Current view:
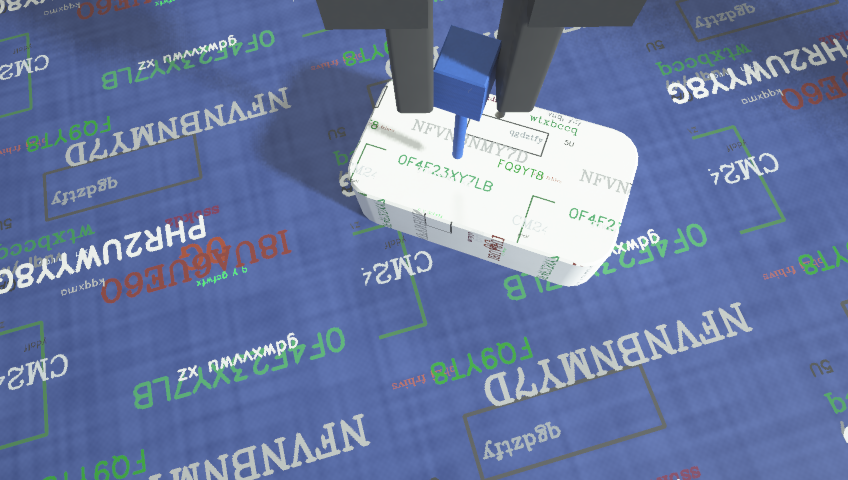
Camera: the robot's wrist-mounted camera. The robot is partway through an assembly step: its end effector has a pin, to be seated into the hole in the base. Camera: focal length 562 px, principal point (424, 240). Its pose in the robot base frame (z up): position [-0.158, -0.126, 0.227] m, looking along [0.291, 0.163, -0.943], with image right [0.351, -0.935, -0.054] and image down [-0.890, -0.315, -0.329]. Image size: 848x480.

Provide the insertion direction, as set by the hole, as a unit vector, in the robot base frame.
[0.00, 0.00, -1.00]
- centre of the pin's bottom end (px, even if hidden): (457, 154)

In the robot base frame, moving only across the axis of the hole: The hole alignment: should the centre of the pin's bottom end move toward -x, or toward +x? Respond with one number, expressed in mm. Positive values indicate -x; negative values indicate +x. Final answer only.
-27
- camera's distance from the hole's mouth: 23.3 cm

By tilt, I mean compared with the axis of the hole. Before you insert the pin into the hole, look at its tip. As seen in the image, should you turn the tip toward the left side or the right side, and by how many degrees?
The right side, 3 degrees

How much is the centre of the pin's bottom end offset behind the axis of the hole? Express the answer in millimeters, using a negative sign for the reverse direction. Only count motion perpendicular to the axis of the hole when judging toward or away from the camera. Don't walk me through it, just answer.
-24

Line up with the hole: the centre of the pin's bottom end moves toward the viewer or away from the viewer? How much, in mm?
24 mm away
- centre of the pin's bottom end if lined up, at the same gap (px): (501, 101)
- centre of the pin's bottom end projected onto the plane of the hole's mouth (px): (457, 165)
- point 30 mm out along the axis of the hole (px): (506, 67)

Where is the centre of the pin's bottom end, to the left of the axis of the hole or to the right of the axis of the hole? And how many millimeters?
15 mm left

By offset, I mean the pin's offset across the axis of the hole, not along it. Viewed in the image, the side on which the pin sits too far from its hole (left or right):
Left
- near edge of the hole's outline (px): (499, 118)

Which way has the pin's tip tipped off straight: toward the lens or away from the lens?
Away from the lens, by 6°.

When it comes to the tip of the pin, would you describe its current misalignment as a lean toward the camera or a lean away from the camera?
Away

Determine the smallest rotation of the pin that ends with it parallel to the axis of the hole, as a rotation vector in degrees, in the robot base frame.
[-4, 5, 0]
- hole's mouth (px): (499, 113)
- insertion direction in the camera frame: [0.05, 0.33, 0.94]
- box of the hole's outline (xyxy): [494, 108, 505, 118]
